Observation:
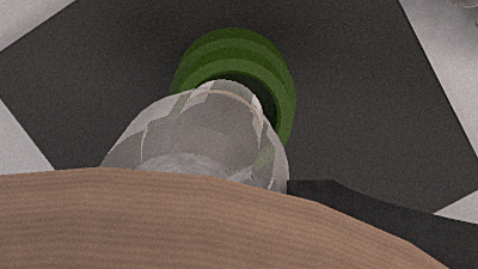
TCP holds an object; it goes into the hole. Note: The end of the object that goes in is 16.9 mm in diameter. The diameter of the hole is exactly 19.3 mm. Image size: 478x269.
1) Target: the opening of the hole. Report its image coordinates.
(232, 118)
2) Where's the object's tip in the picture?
(223, 117)
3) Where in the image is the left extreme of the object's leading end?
(186, 115)
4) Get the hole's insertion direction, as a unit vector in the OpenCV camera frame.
[0.00, -0.37, 0.93]
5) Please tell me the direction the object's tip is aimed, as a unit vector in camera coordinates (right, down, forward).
[0.11, -0.42, 0.90]
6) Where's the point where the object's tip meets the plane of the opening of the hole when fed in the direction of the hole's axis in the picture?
(223, 116)
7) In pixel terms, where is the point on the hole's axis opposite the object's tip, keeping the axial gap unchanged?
(232, 120)
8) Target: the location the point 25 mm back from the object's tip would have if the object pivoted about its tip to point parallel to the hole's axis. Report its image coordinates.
(222, 156)
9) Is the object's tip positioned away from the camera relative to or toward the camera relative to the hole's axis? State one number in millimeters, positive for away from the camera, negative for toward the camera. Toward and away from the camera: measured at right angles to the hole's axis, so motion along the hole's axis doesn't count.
-1
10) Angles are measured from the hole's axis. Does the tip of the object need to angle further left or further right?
Further left
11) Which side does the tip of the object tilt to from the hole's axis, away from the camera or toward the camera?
Toward
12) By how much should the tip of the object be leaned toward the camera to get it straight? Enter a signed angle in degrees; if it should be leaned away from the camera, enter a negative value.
-3°
